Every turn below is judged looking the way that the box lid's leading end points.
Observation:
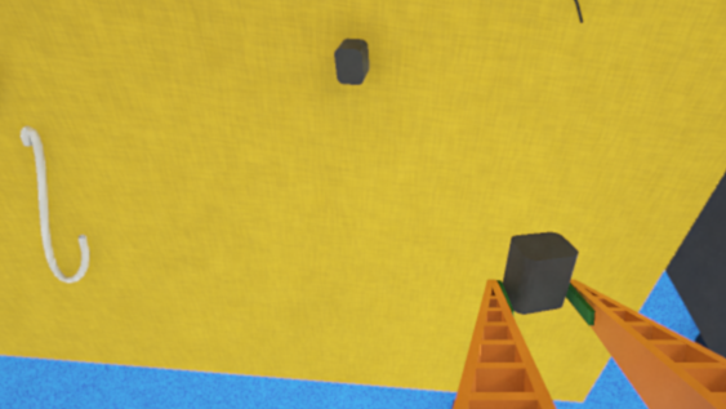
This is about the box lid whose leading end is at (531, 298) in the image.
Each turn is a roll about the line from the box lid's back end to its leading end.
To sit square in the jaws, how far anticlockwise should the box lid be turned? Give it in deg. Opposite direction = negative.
-19
